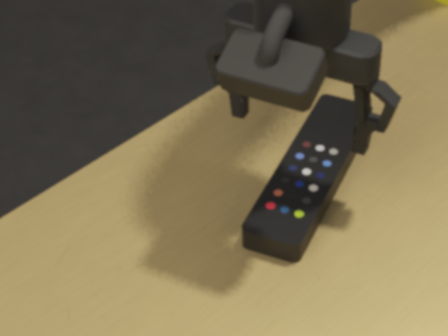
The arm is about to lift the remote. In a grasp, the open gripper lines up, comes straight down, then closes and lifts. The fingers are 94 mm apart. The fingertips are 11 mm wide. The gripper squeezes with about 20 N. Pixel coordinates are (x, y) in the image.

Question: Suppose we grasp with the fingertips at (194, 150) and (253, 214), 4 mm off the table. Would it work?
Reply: No.
